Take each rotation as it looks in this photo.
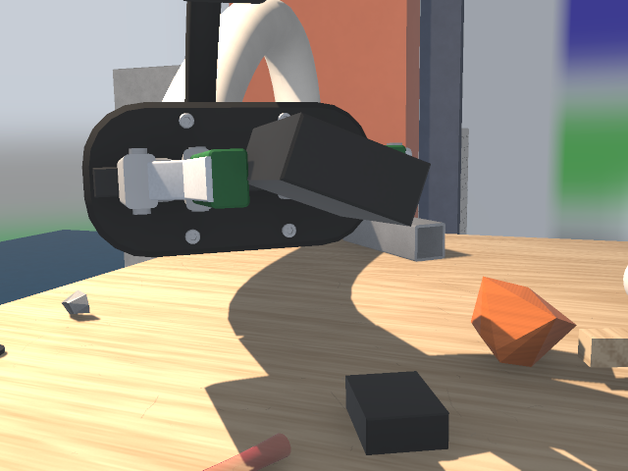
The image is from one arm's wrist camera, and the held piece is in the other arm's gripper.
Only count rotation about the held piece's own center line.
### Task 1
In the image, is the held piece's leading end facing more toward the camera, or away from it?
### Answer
Toward
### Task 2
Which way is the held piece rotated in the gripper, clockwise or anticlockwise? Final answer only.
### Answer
Clockwise
